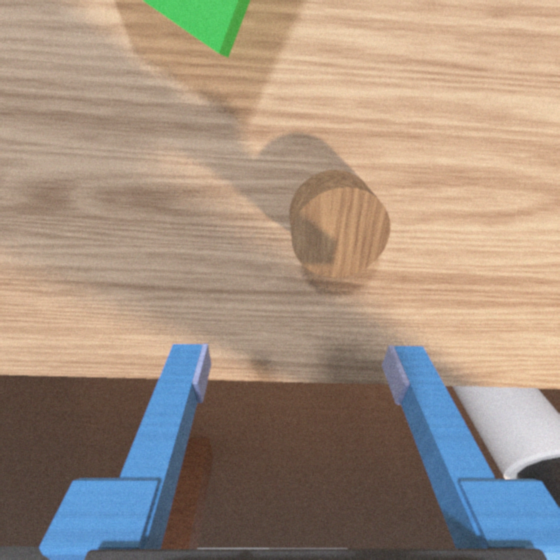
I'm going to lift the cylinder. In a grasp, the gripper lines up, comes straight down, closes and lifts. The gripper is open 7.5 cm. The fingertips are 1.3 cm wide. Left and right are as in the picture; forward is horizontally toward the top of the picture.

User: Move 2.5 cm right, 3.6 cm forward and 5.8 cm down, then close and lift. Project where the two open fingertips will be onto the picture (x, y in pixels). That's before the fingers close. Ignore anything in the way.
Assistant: (269, 220) and (412, 222)

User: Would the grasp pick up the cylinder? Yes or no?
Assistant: Yes

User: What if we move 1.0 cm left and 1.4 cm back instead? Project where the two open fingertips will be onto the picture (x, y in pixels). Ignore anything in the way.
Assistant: (193, 374) and (357, 375)

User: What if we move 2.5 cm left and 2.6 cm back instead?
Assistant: (165, 390) and (322, 391)

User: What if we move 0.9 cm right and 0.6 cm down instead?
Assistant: (233, 343) and (401, 344)

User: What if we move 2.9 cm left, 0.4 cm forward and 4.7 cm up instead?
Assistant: (72, 476) and (336, 476)
